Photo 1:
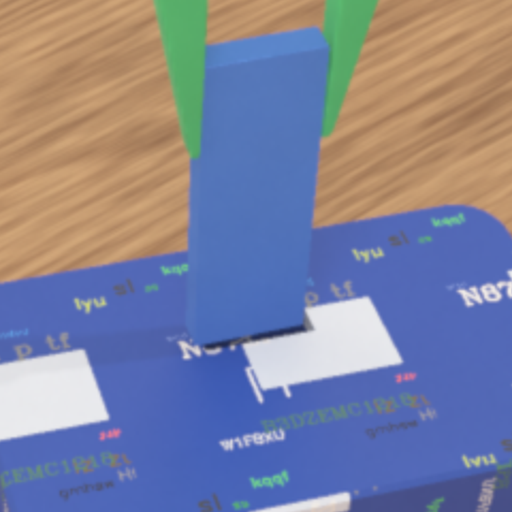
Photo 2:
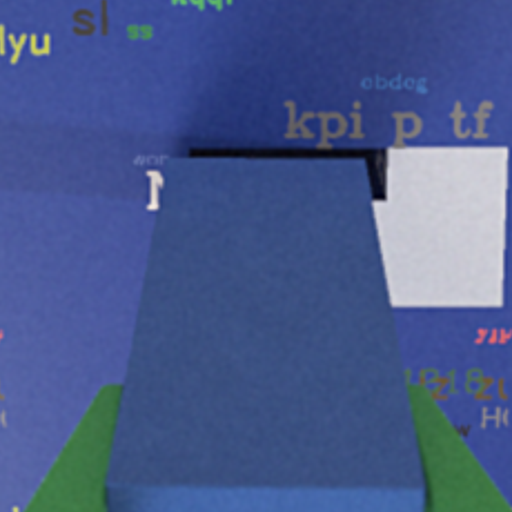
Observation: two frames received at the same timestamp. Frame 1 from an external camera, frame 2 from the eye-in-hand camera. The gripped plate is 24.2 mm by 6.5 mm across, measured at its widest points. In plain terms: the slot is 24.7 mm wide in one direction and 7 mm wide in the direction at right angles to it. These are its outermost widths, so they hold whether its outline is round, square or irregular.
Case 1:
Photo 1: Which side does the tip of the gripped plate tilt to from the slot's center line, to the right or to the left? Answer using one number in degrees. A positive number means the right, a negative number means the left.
1
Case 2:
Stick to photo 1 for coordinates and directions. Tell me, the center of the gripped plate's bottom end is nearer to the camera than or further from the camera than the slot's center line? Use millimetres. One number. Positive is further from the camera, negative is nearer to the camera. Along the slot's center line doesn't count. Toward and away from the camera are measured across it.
-1.3
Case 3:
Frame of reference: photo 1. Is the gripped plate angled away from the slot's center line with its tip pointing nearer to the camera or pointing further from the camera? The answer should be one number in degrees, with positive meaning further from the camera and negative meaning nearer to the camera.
1
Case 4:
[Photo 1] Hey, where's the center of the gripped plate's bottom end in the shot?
[244, 325]
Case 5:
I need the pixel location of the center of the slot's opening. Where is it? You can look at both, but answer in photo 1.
[255, 329]
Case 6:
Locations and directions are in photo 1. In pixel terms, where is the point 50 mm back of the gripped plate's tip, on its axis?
[255, 142]
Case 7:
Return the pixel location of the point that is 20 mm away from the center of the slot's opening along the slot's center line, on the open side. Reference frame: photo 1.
[262, 260]
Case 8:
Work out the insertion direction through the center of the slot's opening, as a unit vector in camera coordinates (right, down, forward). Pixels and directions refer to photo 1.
[-0.02, 0.67, 0.74]
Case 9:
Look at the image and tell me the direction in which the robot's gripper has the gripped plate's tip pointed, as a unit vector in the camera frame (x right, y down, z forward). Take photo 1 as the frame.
[0.00, 0.65, 0.76]
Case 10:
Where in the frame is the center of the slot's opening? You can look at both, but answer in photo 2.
[288, 175]
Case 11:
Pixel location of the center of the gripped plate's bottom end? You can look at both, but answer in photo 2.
[265, 183]
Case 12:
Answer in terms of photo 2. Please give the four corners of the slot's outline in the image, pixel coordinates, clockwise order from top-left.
[188, 148], [388, 148], [387, 201], [188, 201]
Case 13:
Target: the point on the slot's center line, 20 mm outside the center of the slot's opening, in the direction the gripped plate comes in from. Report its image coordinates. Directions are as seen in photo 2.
[294, 235]
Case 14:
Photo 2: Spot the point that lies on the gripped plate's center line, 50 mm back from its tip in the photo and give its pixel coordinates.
[265, 380]
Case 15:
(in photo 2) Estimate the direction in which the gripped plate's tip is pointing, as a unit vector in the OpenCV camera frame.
[0.02, -0.21, 0.98]
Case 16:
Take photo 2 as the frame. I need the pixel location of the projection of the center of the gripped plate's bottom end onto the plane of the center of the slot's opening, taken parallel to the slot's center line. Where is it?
[265, 177]
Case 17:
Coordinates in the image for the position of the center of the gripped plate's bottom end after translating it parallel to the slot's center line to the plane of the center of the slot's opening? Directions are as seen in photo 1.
[243, 332]
